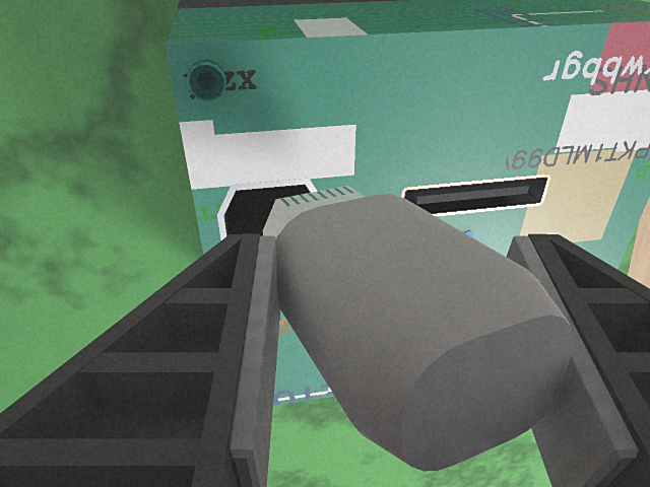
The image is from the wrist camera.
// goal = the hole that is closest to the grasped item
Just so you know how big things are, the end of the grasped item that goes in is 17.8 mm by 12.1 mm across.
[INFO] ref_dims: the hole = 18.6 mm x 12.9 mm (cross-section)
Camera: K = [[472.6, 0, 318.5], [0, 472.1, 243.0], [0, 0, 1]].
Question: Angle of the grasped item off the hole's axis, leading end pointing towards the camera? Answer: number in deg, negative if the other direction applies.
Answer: -7

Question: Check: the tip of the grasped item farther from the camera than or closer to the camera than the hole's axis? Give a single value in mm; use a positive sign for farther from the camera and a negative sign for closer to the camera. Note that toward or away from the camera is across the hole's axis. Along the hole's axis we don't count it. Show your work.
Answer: Leading end at x=314, y=226, hole at x=273, y=216
Gap along the axis ≈ 13.3 mm
Pushed straight in, it lands at x=302, y=189
Its miss has a component of 20.1 px closer to the camera
Scale that way ≈ 4.53 px/mm
Offset = 20.1 / 4.53 = 4.4 mm
=> -4.4

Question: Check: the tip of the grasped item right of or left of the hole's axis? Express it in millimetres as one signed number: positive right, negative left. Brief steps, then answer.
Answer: Leading end at x=314, y=226, hole at x=273, y=216
Gap along the axis ≈ 13.3 mm
Pushed straight in, it lands at x=302, y=189
Its miss has a component of 35.5 px right
Scale that way ≈ 5.22 px/mm
Offset = 35.5 / 5.22 = 6.8 mm
=> 6.8

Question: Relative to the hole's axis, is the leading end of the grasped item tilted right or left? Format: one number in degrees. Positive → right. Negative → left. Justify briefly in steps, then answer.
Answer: Leading end at x=314, y=226
30 mm back along its center line: x=414, y=321
If it were straight, that would be at x=357, y=364
The difference has a component of 64.2 px right
At about 8.72 px/mm, that's 64.2 / 8.72 = 7.4 mm
Its tail end leans asin(7.4 / 30) = 14° that way, so its leading end points left
=> -14

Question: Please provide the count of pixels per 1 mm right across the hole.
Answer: 5.2

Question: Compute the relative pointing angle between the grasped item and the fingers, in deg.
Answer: 28

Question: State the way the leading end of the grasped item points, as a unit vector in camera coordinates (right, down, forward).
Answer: [-0.38, -0.39, 0.84]

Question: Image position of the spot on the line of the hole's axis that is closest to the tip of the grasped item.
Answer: x=280, y=256

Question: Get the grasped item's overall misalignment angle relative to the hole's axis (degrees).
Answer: 16
